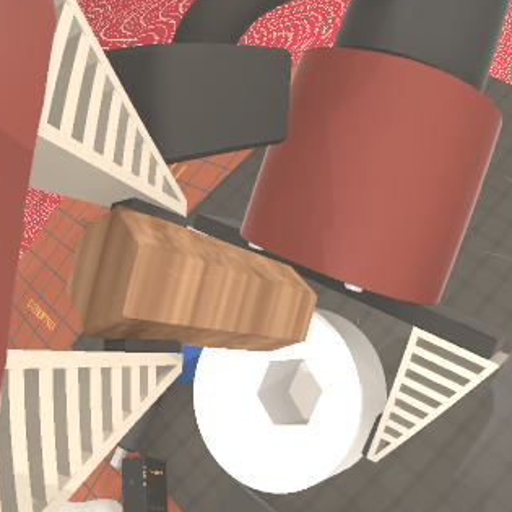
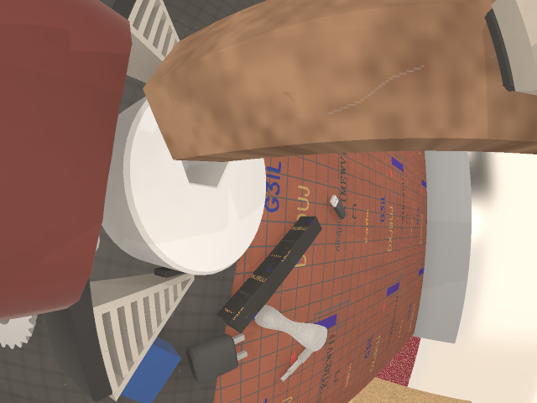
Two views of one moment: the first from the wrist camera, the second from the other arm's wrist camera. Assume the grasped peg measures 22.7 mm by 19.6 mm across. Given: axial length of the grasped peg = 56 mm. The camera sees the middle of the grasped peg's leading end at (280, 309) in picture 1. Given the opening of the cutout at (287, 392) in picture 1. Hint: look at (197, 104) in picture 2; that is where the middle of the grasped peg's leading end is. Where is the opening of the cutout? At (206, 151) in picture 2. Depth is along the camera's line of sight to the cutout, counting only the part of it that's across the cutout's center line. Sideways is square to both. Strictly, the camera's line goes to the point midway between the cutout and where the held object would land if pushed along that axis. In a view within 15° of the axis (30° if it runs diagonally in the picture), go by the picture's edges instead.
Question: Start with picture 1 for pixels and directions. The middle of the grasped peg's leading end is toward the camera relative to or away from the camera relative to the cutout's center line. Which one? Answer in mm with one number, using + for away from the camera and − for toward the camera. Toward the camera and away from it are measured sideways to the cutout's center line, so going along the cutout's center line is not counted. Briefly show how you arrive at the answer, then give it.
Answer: Picture 1: tip at (280, 309), cutout at (287, 392)
Picture 2: tip at (197, 104), cutout at (206, 151)
Let g be the gap along the axis, d the offset away from picture 1's camera, and s the offset downward in picture 1
s ≈ -22.8 mm
In picture 1 it looks -0.1 mm out along the axis: 0.5 g + 0.86 d + 0.14 s = -0.1
In picture 2 it looks -0.1 mm out along the axis: 0.73 g + 0.01 d + 0.68 s = -0.1
Solving: g = 21.2 mm, d = -8.7 mm
So: -8.7
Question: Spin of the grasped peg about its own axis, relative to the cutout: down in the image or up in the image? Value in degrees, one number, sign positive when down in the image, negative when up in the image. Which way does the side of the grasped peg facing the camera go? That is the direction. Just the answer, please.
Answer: -9
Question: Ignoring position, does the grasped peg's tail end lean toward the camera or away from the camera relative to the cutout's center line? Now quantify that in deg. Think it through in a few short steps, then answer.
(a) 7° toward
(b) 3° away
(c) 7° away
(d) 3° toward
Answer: If it were straight, the grasped peg would be seen about 31° from end-on
It's seen about 34° from end-on
Its tail end leans 34 - 31 = 3° away from the camera, so its tip points toward the camera
So: b
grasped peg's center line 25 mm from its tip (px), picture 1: (217, 295)
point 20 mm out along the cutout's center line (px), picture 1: (250, 395)
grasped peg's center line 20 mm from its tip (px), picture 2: (311, 75)
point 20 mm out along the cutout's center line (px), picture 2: (264, 139)
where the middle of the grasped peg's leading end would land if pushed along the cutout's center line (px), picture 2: (134, 132)
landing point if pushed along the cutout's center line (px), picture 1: (317, 317)
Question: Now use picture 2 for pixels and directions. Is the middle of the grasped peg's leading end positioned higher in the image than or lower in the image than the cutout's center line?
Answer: higher
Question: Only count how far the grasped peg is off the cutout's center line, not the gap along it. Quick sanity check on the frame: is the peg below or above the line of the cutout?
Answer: Above
